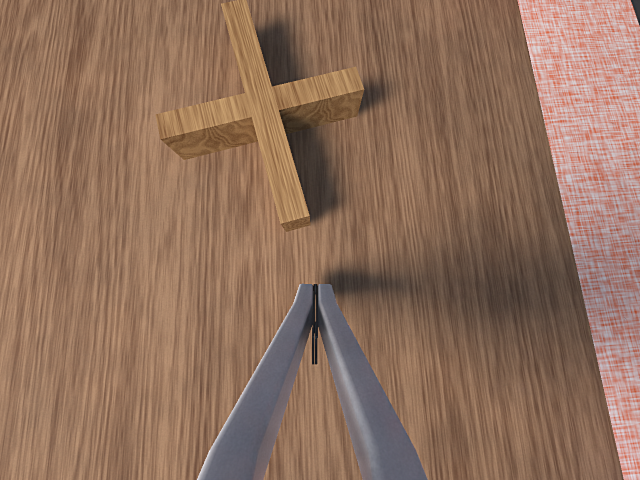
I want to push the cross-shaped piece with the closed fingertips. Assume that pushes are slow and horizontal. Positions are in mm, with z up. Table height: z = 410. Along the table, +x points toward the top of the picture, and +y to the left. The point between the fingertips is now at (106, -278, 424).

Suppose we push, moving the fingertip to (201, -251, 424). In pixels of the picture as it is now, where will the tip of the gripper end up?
(276, 153)

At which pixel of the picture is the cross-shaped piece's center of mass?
(266, 115)

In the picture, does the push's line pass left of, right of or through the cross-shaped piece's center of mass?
Through it

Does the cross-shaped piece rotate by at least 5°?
No
